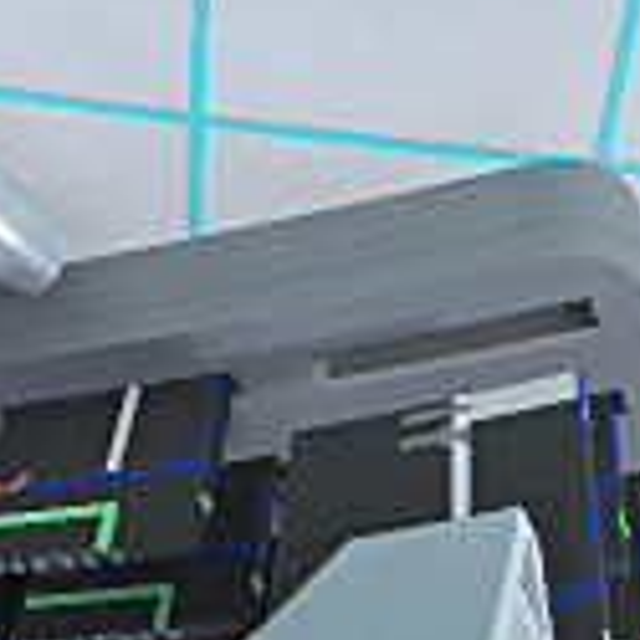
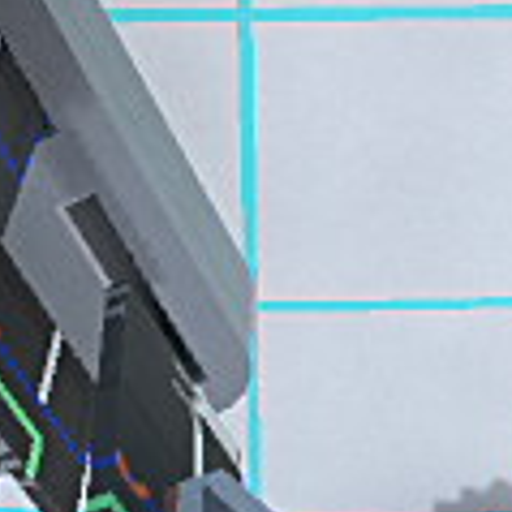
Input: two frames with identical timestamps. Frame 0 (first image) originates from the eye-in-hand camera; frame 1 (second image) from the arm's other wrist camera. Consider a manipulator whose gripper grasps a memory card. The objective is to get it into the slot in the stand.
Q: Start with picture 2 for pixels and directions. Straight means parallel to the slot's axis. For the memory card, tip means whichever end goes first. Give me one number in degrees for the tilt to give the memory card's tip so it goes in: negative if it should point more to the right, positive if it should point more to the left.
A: -4°

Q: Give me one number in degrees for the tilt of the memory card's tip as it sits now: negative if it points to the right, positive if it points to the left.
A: +4°

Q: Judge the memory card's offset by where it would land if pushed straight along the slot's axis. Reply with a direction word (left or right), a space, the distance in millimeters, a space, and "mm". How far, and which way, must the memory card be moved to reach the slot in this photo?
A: left 5.2 mm

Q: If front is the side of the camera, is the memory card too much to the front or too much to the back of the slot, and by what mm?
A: Too much to the front, 2.5 mm.
